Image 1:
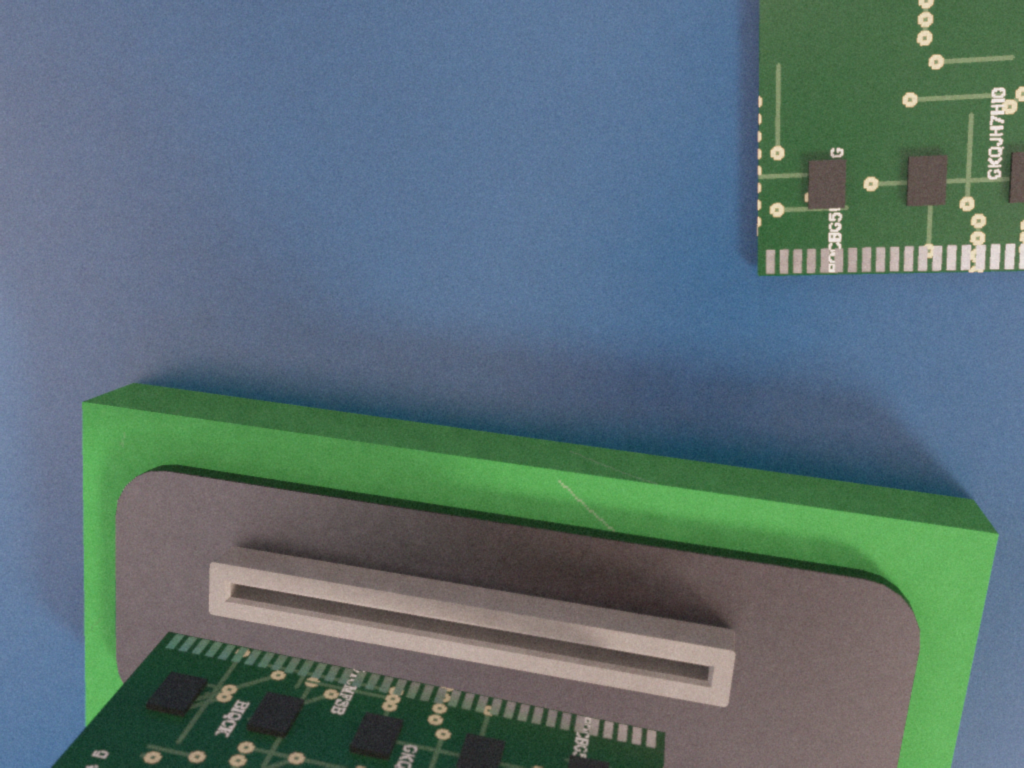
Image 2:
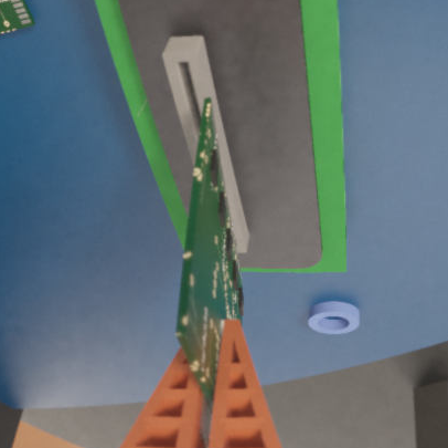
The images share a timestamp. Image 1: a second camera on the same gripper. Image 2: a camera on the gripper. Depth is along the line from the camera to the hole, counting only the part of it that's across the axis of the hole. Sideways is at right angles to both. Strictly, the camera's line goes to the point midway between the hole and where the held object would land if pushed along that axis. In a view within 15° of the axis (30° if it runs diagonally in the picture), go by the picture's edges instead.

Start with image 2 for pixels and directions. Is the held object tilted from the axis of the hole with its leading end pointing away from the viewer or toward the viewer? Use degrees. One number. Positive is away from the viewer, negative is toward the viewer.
5
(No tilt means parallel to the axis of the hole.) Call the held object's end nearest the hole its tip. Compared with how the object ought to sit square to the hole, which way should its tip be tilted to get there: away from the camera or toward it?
Toward it
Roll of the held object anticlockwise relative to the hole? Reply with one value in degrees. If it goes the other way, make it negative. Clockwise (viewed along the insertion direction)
-3
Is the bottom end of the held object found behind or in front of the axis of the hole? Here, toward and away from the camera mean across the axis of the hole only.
behind
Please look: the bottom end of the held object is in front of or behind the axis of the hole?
behind
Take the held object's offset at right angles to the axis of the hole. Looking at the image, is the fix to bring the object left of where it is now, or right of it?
The fix is to bring it left.
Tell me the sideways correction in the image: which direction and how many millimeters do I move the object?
Left, 6.3 mm
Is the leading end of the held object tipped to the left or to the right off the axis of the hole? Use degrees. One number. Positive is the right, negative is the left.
-5
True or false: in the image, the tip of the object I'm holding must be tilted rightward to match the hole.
True
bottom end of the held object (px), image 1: (409, 684)
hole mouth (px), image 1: (458, 631)
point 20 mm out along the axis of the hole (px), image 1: (420, 698)
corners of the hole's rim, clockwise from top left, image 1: (233, 585), (703, 667), (701, 682), (233, 599)
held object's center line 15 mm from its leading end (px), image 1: (380, 752)
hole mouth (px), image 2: (210, 170)
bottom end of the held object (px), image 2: (225, 204)
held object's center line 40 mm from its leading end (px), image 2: (219, 330)
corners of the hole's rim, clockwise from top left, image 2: (178, 66), (187, 66), (235, 245), (228, 245)
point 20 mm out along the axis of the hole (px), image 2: (197, 226)
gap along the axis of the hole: 8.5 mm
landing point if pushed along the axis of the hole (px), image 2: (230, 182)
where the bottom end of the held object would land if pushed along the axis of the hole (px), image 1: (426, 656)
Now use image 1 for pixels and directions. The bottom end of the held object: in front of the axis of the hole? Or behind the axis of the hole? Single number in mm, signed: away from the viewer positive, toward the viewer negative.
6.5
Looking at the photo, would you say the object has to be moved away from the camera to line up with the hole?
No
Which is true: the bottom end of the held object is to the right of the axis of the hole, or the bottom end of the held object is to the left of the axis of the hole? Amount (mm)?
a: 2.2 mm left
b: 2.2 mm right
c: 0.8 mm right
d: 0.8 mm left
a
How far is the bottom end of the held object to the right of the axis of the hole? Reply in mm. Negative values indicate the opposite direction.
-2.2
